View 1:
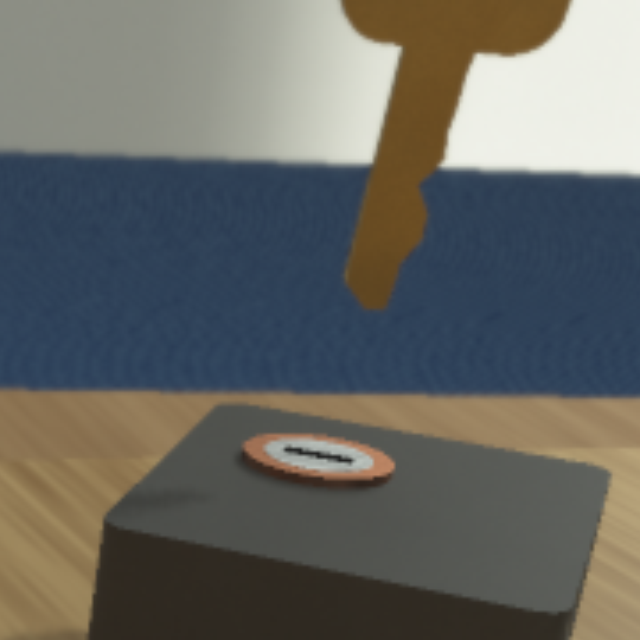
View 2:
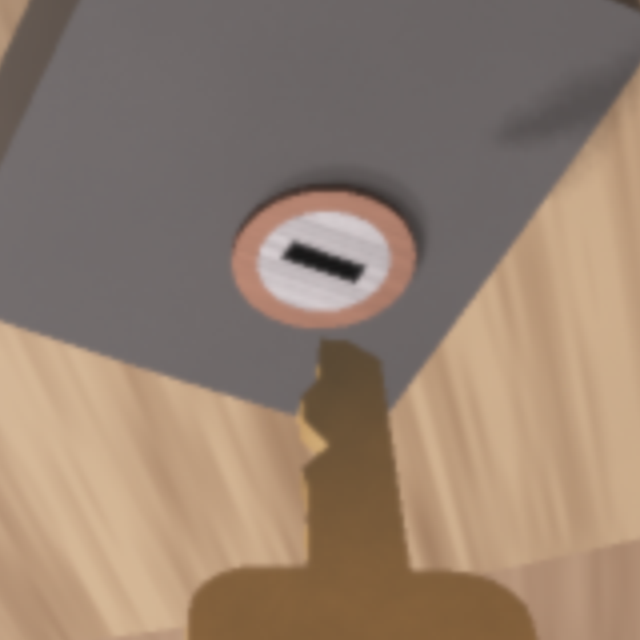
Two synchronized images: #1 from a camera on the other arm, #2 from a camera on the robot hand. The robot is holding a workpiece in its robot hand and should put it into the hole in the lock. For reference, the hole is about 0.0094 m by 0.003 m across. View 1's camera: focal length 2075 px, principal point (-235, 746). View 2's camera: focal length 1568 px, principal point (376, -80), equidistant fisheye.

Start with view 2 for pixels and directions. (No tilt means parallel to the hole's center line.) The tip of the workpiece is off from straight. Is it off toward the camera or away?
away

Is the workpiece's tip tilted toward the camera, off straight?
No.

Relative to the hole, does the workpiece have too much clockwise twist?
No.

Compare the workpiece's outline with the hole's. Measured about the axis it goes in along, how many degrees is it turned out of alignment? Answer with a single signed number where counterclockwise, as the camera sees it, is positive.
+21 degrees

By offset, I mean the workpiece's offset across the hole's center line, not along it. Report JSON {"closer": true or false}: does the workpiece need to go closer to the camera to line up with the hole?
{"closer": false}

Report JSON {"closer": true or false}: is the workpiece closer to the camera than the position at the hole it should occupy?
{"closer": true}

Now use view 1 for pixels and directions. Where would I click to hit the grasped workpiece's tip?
(373, 305)

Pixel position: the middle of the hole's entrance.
(318, 455)

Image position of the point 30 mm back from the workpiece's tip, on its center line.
(434, 70)

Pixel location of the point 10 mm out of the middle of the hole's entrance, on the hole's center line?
(331, 383)

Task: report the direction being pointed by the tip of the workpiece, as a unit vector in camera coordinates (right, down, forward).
[-0.08, 0.82, 0.57]

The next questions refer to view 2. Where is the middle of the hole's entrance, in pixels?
(324, 262)

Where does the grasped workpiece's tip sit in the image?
(332, 349)

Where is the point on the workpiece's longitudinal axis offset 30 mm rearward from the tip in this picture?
(352, 559)

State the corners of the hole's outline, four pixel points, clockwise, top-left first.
(291, 240), (367, 265), (355, 284), (280, 258)

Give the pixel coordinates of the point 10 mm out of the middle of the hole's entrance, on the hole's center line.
(329, 324)

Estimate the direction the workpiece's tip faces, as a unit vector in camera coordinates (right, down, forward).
[-0.08, -0.33, 0.94]

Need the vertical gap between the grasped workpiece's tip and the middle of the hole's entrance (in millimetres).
23 mm

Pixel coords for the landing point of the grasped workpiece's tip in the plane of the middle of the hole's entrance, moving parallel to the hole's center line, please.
(318, 201)

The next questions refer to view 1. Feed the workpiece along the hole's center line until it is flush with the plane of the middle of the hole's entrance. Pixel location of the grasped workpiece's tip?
(340, 475)

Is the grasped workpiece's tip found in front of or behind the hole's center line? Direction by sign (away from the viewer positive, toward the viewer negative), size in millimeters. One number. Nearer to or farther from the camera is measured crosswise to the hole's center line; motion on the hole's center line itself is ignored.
-8
